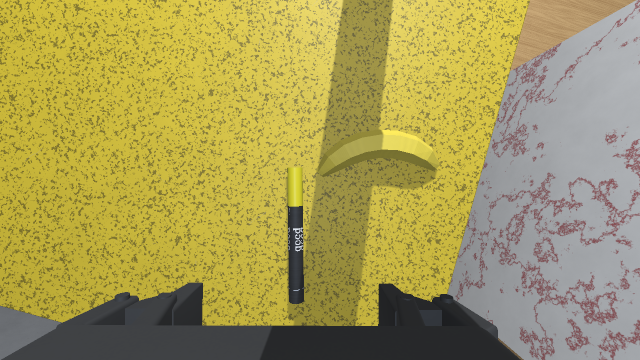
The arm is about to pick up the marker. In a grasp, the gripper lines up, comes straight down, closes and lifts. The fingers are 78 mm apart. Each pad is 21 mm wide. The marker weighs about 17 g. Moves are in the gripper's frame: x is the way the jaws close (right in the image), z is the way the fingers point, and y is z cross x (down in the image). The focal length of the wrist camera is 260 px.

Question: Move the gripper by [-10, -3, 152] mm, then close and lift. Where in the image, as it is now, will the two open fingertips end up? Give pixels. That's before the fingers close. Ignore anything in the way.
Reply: [256, 232] and [332, 232]

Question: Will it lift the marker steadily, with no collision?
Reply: No.

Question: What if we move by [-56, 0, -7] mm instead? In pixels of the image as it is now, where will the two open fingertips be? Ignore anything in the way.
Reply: [58, 313] and [249, 314]
